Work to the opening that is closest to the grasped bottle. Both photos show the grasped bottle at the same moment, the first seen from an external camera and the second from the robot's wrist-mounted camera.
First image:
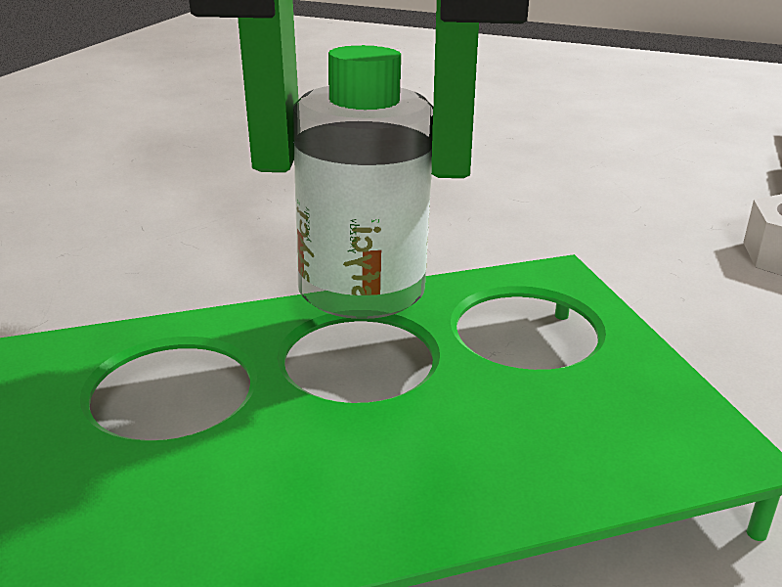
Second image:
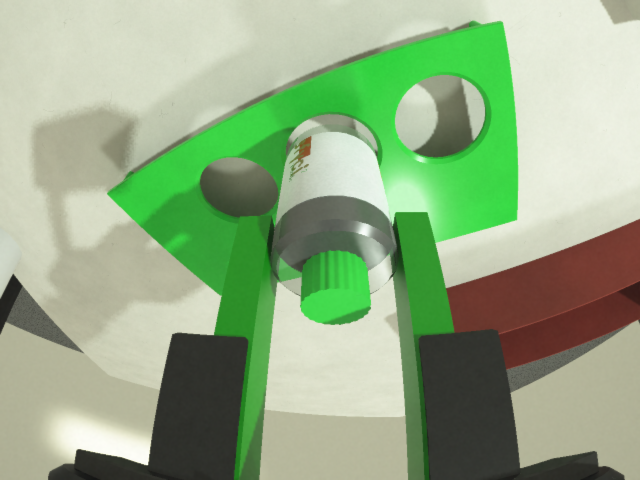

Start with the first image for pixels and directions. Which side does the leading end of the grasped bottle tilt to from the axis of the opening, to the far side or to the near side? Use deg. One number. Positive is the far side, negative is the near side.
-2
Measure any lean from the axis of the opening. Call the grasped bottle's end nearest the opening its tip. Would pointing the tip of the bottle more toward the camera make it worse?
Yes
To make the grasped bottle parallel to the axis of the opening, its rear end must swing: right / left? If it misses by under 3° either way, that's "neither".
neither
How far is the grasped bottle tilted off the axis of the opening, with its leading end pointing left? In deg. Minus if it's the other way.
1
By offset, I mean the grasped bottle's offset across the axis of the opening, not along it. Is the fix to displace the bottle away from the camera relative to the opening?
No
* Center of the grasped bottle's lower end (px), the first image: x=361, y=290
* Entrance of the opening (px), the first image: x=358, y=352
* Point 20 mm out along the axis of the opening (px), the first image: x=357, y=293
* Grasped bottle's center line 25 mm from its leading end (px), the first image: x=362, y=211
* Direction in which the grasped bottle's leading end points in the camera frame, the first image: [-0.03, 0.88, 0.47]
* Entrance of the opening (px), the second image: x=331, y=157
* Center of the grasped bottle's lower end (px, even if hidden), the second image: x=331, y=162
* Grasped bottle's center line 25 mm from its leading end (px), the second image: x=332, y=200
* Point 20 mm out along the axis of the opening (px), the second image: x=331, y=183
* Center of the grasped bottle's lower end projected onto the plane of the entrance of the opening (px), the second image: x=331, y=141
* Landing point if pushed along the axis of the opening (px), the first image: x=362, y=336
